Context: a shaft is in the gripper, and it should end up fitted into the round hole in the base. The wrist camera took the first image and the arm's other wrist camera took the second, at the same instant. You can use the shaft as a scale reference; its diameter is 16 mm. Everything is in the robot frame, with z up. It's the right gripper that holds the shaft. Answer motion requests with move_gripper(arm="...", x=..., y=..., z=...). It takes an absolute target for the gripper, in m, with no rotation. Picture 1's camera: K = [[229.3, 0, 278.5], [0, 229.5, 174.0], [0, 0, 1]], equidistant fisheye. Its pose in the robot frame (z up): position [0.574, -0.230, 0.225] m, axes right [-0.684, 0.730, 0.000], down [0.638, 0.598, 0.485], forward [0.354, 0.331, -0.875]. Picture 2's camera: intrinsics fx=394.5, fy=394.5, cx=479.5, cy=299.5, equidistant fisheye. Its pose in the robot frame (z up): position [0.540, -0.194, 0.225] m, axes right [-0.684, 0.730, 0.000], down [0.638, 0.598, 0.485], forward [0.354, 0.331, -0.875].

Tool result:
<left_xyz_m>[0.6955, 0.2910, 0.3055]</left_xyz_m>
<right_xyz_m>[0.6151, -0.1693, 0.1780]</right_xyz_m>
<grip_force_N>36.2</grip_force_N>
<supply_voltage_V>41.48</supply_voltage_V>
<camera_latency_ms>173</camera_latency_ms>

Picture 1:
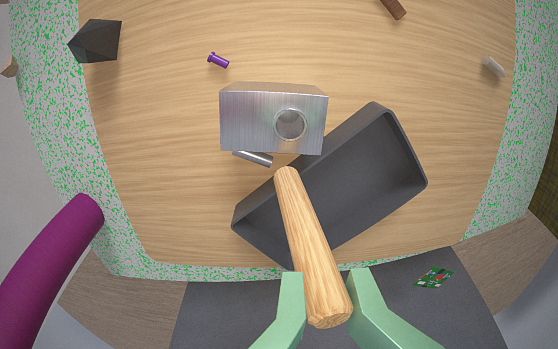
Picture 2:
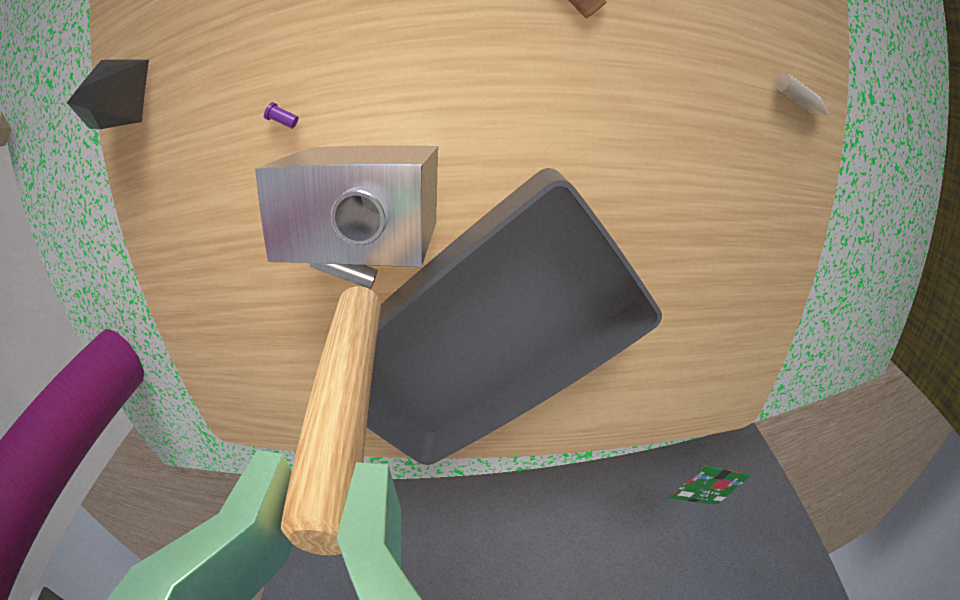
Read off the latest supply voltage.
41.48 V

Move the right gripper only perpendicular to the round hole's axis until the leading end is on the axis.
move_gripper(arm="right", x=0.5902, y=-0.1895, z=0.1780)

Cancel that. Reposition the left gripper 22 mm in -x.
move_gripper(arm="left", x=0.6735, y=0.2910, z=0.3055)
